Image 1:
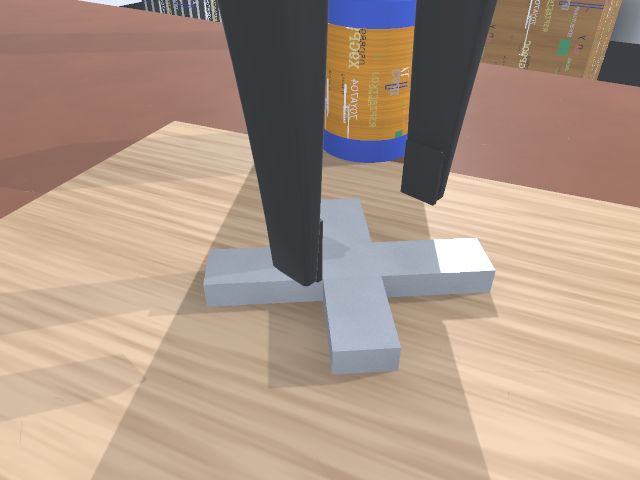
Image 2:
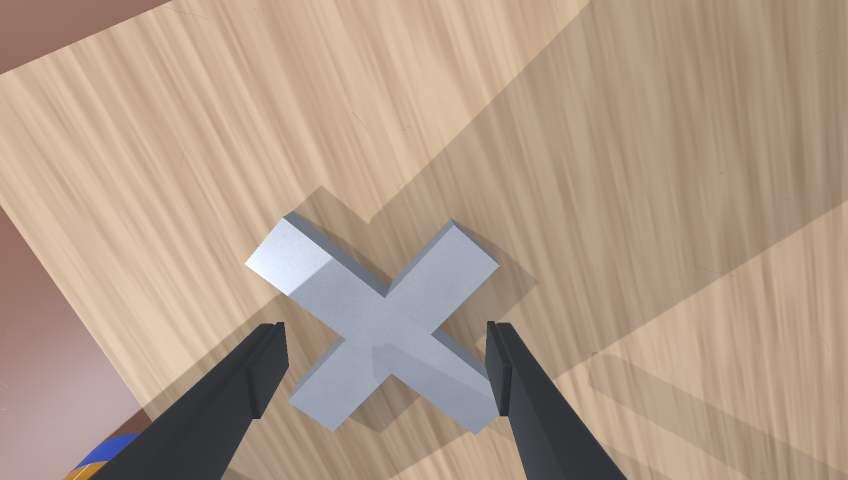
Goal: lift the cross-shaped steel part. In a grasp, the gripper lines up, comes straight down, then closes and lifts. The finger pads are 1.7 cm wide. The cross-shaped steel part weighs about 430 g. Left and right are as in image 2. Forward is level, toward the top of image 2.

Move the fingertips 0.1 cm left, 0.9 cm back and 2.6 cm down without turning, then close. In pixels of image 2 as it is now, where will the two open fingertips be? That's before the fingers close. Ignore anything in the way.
(308, 328) and (471, 327)

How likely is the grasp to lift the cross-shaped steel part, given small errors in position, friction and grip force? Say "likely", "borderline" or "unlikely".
likely

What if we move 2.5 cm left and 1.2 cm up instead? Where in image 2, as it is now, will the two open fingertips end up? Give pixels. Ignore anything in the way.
(192, 365) and (412, 364)

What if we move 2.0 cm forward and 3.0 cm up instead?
(237, 340) and (511, 339)
